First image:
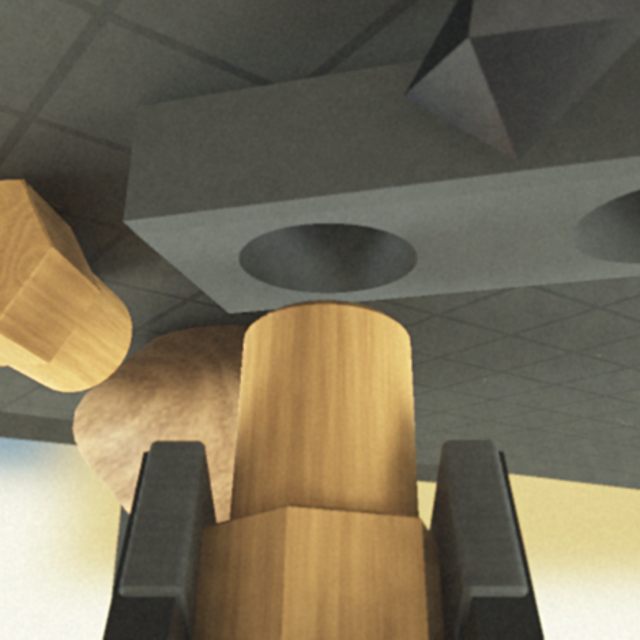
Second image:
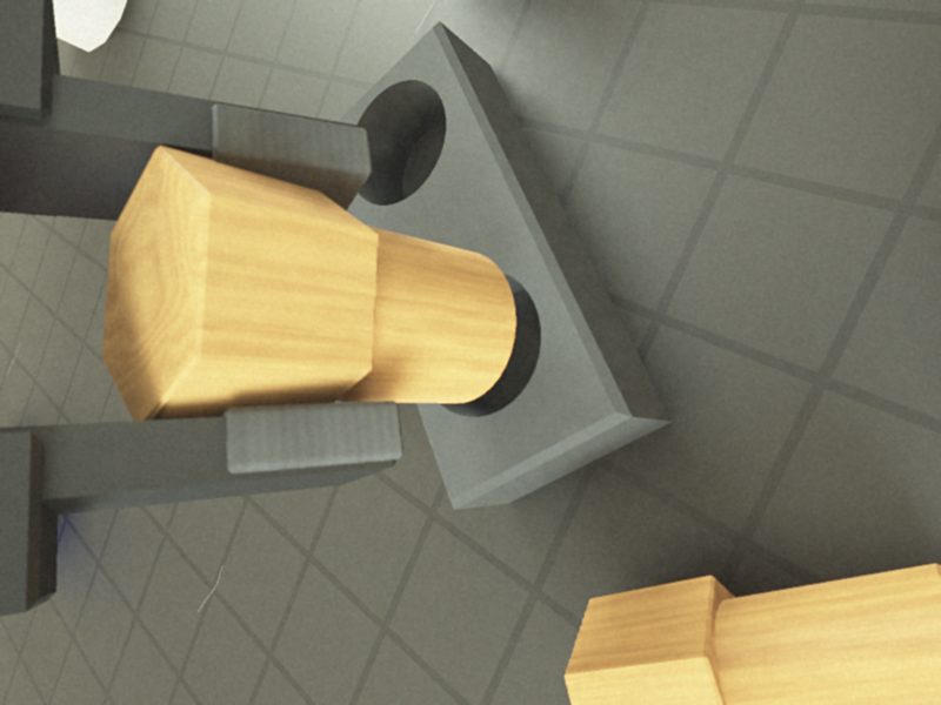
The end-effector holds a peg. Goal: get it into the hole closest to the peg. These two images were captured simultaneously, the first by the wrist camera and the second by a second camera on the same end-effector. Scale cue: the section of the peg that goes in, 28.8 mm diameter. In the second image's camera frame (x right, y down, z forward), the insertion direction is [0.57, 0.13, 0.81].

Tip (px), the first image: [327, 334]
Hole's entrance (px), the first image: [328, 261]
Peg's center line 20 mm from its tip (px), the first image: [325, 446]
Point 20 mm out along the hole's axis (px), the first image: [328, 373]
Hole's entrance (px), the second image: [475, 342]
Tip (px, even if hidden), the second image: [464, 327]
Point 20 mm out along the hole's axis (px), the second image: [415, 328]
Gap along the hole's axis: 11.6 mm
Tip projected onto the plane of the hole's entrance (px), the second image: [497, 336]
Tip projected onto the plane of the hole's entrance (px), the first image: [327, 273]

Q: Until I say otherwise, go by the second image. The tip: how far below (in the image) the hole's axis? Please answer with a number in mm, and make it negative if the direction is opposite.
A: -2.3

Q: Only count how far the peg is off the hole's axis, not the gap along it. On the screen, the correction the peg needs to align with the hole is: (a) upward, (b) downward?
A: (b) downward

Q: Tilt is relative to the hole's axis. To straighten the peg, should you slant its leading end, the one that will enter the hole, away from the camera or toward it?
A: away

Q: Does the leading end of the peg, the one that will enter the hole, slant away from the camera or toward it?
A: toward

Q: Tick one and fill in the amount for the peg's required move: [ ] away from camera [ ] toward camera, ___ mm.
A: Away from camera, 5.0 mm

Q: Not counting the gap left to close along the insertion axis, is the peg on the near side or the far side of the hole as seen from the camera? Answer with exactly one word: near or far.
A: near
